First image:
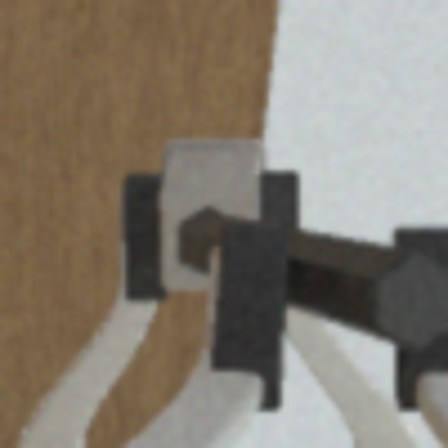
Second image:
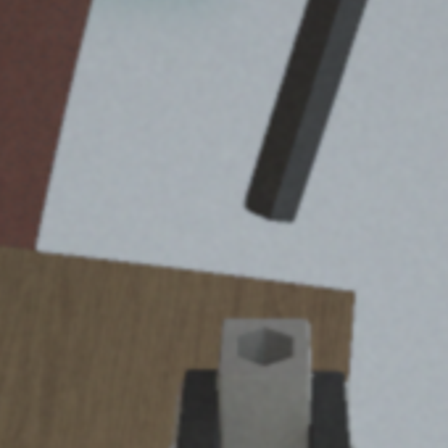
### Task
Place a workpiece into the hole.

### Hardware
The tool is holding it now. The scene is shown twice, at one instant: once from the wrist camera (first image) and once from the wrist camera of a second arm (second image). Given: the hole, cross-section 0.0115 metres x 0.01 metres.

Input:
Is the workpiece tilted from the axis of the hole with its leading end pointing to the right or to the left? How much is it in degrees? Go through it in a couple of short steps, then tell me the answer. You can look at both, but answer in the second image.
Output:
Leading end at (268, 213)
30 mm back along its center line: (323, 40)
If it were straight, that would be at (270, 39)
The difference has a component of 54.8 px to the right
At about 6.53 px/mm, that's 54.8 / 6.53 = 8.4 mm
Its rear end leans asin(8.4 / 30) = 16° that way, so its leading end points to the left
Final answer: left, 16°
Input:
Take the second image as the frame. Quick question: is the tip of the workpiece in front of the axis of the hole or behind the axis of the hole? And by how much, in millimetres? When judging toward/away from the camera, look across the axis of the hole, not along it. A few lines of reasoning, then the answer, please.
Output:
The second image: leading end at (268, 213), hole at (265, 346)
The first image: leading end at (204, 243), hole at (209, 239)
Let g be the gap along the axis, d the offset away from the second image's camera, and s the offset to the right in the second image
s ≈ 0.2 mm
In the second image it looks 21.9 mm out along the axis: 0.8 g + 0.6 d = 21.9
In the first image it looks 0.8 mm out along the axis: 0.28 g - 0.95 d - 0.14 s = 0.8
Solving: g = 23.0 mm, d = 5.9 mm
Final answer: behind, 5.9 mm
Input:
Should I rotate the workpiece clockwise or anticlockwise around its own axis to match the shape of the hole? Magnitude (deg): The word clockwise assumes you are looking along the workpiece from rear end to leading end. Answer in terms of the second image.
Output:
0°
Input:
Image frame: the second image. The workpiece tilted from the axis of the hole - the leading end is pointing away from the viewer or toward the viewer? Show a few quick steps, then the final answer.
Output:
If it were straight, the workpiece would be seen about 62° from end-on
It's seen about 75° from end-on
Its rear end leans 75 - 62 = 13° away from the viewer, so its leading end points toward the viewer
Final answer: toward
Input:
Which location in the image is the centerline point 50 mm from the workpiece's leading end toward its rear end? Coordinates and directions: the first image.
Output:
(306, 271)
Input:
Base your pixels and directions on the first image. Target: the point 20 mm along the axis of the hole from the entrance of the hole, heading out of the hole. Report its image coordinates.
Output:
(204, 276)
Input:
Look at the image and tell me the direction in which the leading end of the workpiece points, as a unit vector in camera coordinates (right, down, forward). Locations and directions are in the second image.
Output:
[-0.29, 0.86, 0.42]
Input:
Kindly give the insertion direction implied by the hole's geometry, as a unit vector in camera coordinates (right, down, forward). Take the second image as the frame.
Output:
[-0.01, 0.79, 0.62]
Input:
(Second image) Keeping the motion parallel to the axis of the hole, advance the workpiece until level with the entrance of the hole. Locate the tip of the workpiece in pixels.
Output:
(266, 326)
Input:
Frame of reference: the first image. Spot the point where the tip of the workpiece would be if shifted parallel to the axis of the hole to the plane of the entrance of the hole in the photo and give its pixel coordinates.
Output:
(210, 203)
